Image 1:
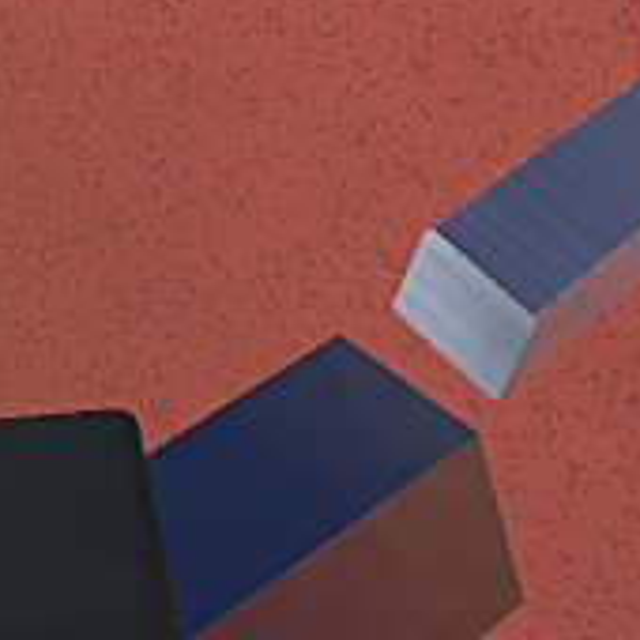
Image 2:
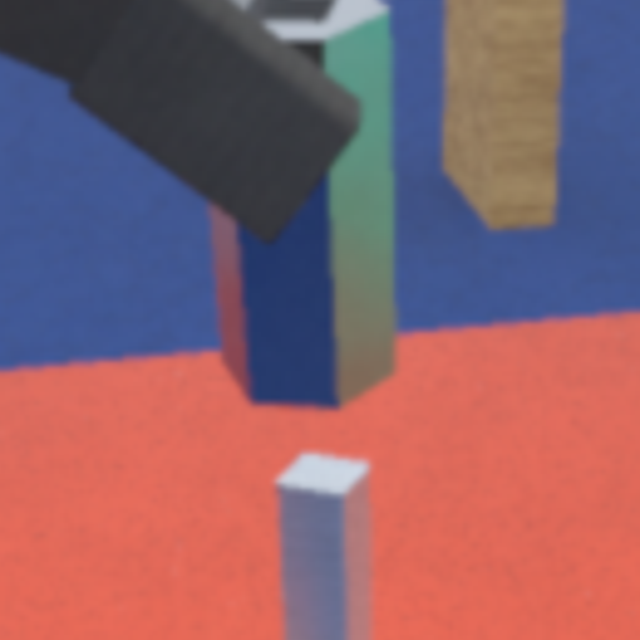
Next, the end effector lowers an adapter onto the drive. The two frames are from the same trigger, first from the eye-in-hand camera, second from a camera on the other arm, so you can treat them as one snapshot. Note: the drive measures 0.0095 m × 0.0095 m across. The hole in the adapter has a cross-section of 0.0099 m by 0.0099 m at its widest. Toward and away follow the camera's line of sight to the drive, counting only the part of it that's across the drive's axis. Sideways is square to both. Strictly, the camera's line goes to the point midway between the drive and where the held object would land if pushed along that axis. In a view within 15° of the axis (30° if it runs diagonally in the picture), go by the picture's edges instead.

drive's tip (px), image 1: [462, 314]
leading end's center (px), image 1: [385, 491]
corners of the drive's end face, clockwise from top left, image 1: [428, 225], [538, 320], [496, 402], [391, 307]
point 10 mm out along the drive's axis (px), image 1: [370, 384]
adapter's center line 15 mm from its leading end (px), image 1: [237, 595]
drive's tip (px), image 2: [323, 473]
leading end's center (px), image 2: [309, 370]
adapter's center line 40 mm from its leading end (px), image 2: [292, 58]
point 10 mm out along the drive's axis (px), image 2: [321, 400]
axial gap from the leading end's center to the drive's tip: 11 mm
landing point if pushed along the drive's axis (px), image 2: [311, 448]
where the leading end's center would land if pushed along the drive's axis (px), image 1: [484, 409]
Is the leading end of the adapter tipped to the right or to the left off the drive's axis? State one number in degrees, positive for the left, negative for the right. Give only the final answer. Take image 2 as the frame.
-1
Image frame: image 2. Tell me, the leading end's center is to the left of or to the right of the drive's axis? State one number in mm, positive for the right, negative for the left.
-1
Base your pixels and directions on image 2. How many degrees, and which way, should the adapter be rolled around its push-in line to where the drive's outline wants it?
12° clockwise.
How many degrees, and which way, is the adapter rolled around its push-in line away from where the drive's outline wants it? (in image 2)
12° counterclockwise.
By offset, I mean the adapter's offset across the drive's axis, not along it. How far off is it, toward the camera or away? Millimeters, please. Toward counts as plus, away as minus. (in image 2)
-7 mm
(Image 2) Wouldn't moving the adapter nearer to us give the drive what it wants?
Yes
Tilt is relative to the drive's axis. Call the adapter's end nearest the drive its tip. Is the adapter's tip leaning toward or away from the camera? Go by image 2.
It's leaning away from the camera.
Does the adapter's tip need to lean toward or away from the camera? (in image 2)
It needs to lean toward the camera.
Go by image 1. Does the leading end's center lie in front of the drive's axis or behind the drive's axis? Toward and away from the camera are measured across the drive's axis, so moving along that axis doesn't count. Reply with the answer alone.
behind
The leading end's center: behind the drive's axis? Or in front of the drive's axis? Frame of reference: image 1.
behind
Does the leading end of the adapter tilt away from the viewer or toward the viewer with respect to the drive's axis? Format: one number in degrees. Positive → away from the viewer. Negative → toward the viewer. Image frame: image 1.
+5
